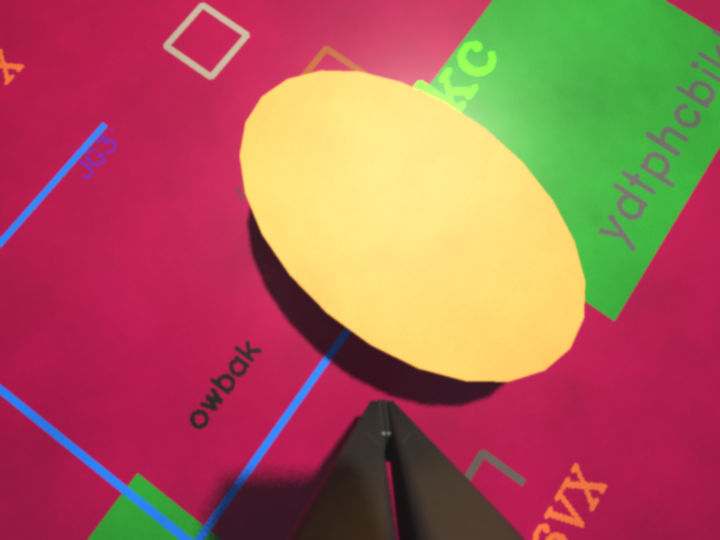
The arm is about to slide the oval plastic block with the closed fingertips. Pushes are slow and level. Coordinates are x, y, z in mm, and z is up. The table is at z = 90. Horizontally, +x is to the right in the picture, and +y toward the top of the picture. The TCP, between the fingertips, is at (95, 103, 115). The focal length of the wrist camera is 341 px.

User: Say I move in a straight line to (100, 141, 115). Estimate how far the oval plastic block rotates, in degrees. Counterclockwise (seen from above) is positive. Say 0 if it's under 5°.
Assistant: 0

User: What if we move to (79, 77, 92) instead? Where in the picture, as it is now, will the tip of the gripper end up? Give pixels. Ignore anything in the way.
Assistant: (338, 460)
